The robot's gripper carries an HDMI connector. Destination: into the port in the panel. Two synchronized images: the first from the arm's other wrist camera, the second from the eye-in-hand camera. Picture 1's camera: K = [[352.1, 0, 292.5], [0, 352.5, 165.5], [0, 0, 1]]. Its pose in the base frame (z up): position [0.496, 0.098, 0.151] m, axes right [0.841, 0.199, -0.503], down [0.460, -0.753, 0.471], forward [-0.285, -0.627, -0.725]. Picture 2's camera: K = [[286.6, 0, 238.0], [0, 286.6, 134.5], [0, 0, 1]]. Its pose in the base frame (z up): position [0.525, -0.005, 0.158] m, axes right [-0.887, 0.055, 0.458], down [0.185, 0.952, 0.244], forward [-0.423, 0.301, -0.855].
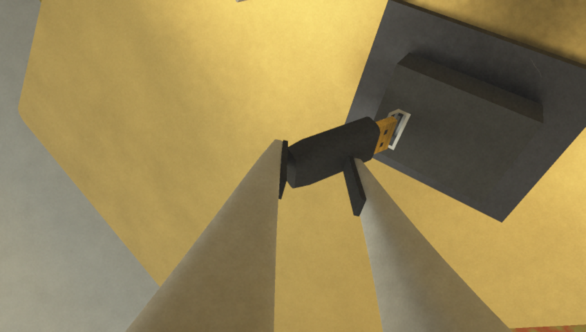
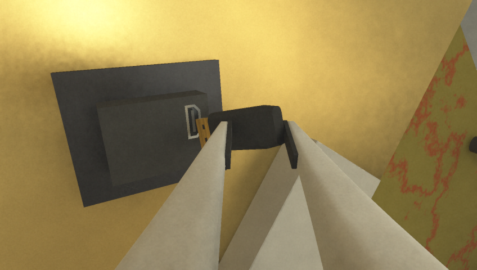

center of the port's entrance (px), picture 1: x=392, y=128
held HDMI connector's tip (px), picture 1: x=388, y=131
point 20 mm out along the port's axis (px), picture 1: x=376, y=151
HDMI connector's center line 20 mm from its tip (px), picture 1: x=344, y=148
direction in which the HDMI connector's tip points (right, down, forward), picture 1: [0.87, -0.33, 0.36]
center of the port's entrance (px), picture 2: x=194, y=121
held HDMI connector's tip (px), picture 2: x=201, y=133
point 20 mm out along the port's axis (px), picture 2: x=208, y=130
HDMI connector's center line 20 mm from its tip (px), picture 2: x=235, y=129
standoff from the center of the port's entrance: 9.9 mm
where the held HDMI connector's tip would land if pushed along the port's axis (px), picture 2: x=194, y=128
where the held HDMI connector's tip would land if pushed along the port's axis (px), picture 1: x=396, y=121
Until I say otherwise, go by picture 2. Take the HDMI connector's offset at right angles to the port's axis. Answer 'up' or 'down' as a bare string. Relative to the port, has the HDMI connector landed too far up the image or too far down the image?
down
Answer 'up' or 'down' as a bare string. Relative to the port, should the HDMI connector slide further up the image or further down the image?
up
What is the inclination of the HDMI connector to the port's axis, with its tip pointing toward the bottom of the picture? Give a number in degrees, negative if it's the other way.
+13
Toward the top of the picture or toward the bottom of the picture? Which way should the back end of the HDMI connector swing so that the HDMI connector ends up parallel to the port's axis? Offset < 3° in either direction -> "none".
down
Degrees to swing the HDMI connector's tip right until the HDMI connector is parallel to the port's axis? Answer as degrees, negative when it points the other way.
+28
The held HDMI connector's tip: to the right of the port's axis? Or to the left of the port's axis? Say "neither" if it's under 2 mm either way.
neither
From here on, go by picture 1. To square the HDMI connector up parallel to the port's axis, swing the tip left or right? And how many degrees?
31° left
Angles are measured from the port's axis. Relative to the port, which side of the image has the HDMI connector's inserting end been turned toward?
Right
